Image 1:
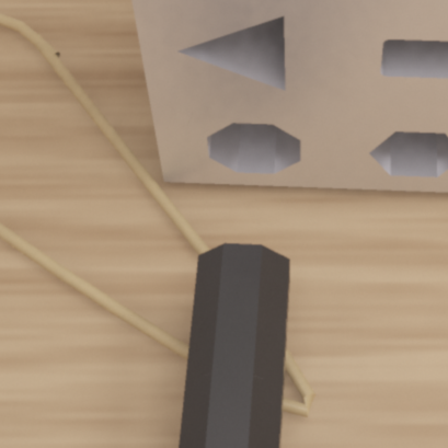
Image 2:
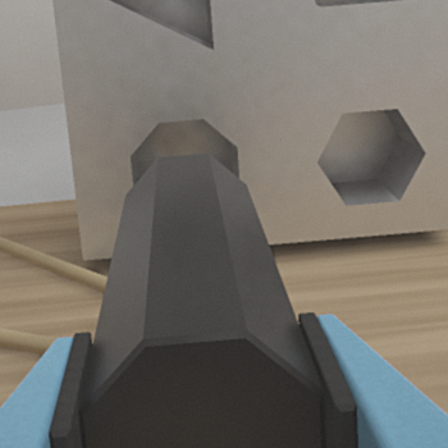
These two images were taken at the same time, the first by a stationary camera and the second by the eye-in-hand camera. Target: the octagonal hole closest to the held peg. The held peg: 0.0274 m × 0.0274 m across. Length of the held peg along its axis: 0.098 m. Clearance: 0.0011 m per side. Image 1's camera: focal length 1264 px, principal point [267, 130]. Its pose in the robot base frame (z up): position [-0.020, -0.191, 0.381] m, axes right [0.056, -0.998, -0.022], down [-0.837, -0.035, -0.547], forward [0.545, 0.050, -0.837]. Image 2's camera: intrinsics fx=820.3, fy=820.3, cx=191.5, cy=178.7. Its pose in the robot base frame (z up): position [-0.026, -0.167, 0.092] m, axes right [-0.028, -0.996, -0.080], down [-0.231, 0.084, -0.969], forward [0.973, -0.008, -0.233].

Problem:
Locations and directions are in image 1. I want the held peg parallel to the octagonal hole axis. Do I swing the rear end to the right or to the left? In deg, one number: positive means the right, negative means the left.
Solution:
0

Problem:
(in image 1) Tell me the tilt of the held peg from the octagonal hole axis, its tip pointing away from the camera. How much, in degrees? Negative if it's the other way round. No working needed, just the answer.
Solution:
0
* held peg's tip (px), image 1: [244, 264]
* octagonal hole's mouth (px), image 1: [254, 149]
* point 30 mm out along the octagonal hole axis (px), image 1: [248, 231]
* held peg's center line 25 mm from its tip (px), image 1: [238, 340]
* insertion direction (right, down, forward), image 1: [0.06, -0.84, 0.55]
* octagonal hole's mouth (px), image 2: [185, 173]
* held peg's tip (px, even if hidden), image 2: [188, 213]
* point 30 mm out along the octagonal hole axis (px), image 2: [188, 201]
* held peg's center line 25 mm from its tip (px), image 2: [190, 247]
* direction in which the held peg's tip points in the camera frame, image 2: [-0.02, -0.23, 0.97]
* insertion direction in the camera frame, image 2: [-0.03, -0.23, 0.97]
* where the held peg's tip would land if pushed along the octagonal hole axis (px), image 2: [184, 173]
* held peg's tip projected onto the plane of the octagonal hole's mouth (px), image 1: [253, 148]
